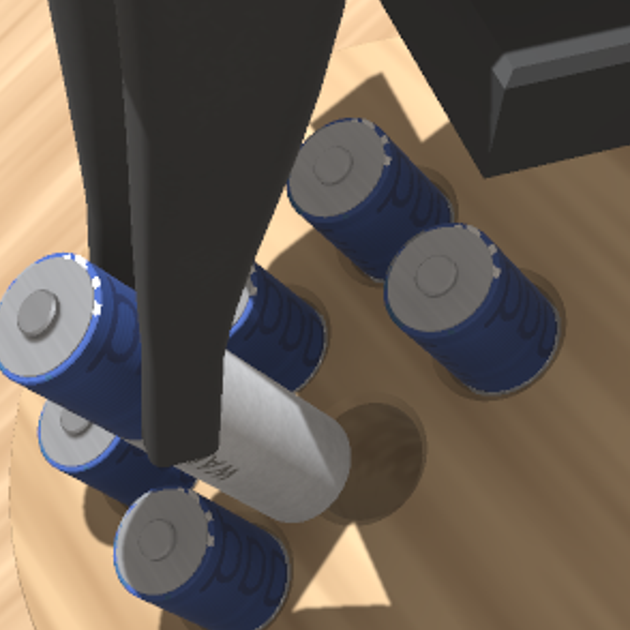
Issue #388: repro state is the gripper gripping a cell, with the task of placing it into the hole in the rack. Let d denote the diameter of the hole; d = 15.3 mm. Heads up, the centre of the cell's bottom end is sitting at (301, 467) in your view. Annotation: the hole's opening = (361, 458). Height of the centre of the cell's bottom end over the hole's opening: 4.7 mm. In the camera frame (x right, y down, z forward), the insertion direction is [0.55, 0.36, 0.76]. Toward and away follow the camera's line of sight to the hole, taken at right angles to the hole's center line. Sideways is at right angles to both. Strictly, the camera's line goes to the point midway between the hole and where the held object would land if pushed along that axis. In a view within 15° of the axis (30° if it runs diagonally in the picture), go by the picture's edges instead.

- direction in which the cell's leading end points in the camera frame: [0.59, 0.35, 0.73]
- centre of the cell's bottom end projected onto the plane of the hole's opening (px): (319, 479)

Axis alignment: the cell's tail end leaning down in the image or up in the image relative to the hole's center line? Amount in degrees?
2 degrees down

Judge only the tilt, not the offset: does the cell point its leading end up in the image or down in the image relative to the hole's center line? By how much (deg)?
2 degrees up

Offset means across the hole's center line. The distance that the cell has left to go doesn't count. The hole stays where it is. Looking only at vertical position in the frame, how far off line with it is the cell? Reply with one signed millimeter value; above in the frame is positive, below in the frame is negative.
-5 mm

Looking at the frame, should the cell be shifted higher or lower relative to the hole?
Higher

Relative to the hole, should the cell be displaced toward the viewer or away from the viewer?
Toward the viewer

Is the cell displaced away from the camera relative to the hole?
Yes

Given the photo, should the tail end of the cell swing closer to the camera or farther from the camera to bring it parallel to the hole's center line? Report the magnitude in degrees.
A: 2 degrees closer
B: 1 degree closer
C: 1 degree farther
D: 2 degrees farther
A
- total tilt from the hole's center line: 3 degrees
